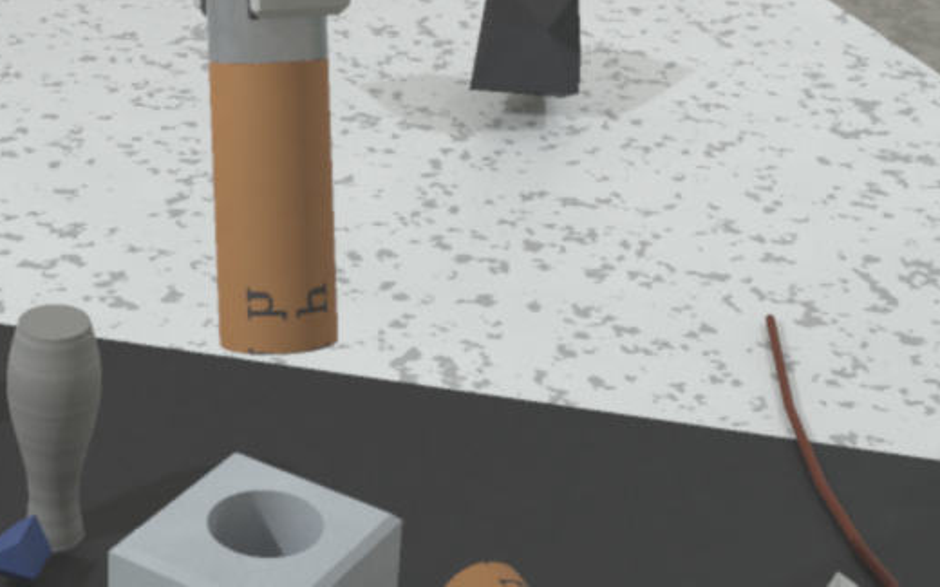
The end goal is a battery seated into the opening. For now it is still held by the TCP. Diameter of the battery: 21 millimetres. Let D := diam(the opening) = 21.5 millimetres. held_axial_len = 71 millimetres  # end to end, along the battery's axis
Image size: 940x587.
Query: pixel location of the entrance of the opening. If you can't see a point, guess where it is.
x=265, y=523

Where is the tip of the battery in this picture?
x=278, y=343

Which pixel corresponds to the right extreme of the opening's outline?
x=324, y=526

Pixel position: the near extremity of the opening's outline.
x=263, y=558

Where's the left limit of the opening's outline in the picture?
x=206, y=520

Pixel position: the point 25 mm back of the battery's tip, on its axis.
x=273, y=202

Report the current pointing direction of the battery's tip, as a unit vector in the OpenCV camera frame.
[0.04, 1.00, 0.06]

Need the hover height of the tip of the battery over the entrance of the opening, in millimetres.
36.6

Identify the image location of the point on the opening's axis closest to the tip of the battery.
x=274, y=346

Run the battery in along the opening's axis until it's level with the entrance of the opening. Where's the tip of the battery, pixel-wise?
x=270, y=519

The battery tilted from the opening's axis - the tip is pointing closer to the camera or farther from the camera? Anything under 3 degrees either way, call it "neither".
Closer

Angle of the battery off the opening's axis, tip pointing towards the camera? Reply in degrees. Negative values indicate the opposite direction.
17.5

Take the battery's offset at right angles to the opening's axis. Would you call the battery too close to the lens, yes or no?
No

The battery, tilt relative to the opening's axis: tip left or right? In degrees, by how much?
4.9 degrees right

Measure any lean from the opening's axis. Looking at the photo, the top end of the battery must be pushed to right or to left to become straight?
right
